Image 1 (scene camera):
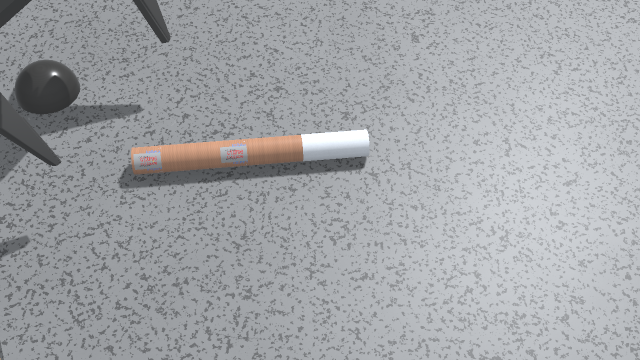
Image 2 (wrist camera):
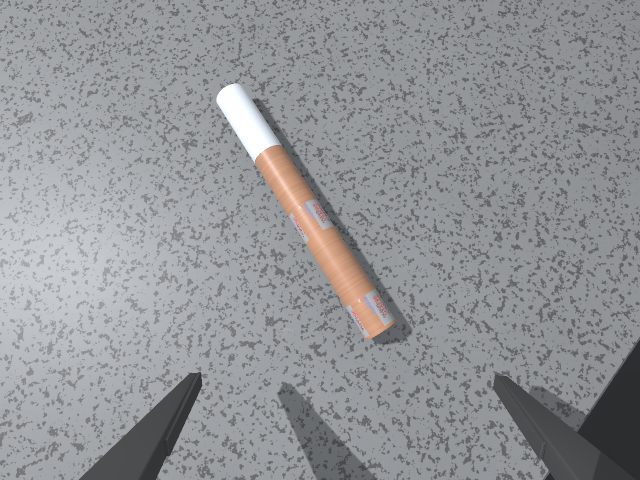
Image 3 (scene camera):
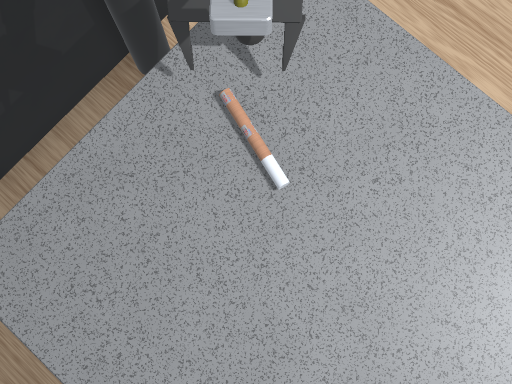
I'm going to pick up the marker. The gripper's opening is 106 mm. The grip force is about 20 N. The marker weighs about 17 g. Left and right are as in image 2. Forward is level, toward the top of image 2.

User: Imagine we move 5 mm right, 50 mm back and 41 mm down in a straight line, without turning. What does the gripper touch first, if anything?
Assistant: The table
